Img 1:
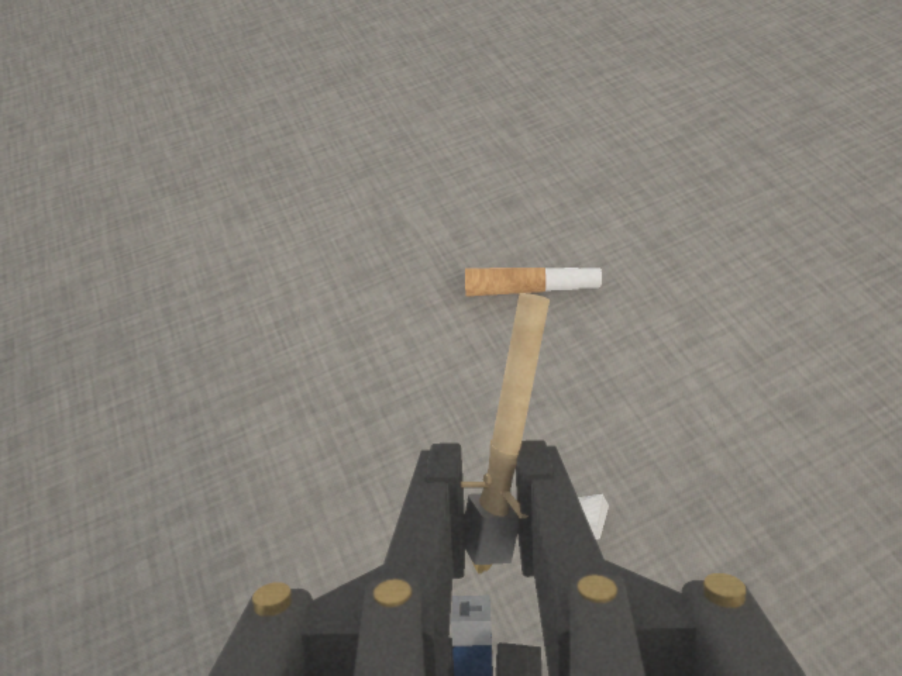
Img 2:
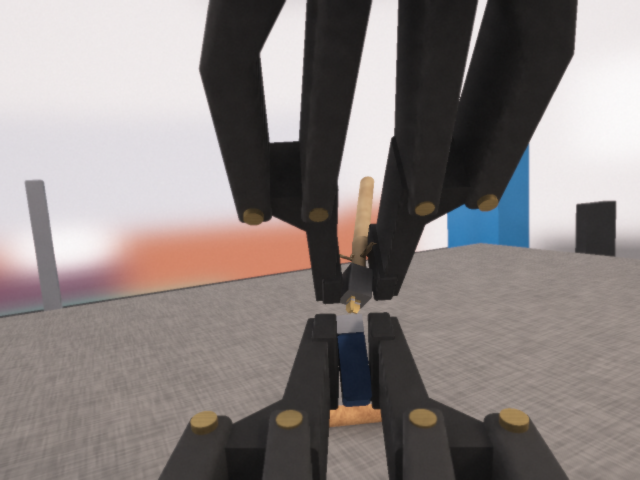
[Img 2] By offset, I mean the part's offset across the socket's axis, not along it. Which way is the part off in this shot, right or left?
It's off to the right.
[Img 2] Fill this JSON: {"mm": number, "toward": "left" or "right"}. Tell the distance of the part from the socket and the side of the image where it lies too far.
{"mm": 1.8, "toward": "right"}
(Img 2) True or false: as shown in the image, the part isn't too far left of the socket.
True
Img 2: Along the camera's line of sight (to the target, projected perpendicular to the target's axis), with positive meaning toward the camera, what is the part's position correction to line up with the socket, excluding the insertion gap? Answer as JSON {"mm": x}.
{"mm": 5.4}
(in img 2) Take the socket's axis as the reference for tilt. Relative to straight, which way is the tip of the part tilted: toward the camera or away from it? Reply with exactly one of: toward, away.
toward
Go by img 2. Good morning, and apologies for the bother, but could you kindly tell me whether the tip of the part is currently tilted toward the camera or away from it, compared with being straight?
Toward
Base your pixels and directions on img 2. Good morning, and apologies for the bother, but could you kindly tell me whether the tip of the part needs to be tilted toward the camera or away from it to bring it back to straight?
Away
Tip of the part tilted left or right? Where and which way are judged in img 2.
Left
